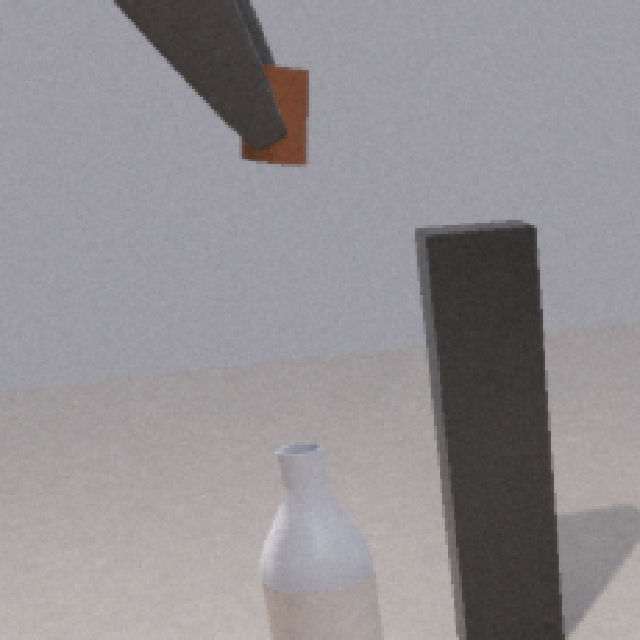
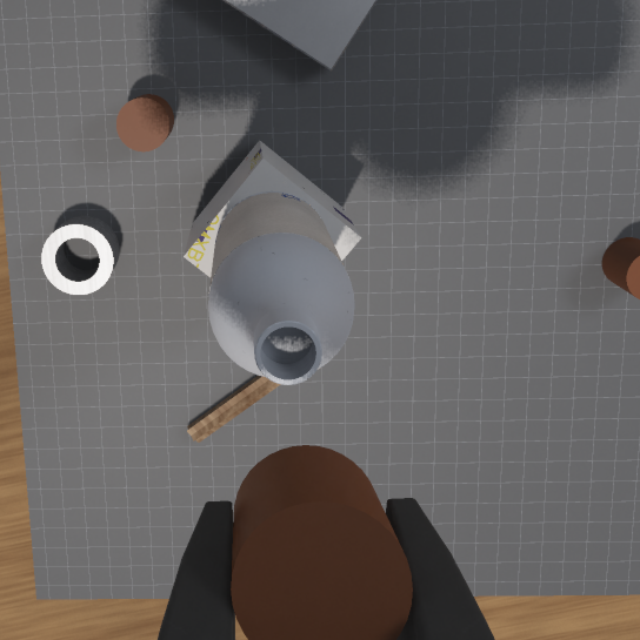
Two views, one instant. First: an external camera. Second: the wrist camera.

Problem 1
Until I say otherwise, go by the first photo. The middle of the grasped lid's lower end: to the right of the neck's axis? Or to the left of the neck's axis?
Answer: right
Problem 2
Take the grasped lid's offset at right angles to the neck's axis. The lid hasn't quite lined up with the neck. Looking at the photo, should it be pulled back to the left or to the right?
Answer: It should be pulled back to the left.
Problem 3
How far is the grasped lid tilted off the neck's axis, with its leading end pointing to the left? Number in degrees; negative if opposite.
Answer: 9
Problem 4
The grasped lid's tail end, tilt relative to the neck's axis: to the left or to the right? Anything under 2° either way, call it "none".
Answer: right
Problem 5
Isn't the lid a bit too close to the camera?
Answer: No
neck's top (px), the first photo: [299, 448]
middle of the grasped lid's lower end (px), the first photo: [274, 161]
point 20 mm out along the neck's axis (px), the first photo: [290, 389]
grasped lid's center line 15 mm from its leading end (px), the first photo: [274, 109]
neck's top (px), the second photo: [288, 353]
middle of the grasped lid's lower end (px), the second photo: [306, 515]
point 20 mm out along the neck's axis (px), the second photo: [292, 382]
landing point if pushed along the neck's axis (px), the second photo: [280, 332]
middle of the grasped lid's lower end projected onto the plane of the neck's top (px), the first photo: [315, 446]
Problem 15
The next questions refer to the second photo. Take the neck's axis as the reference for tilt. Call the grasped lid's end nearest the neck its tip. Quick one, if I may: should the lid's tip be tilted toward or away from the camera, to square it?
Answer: Toward
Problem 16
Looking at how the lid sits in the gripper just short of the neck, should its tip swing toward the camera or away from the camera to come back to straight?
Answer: Its tip should swing 9° toward the camera.
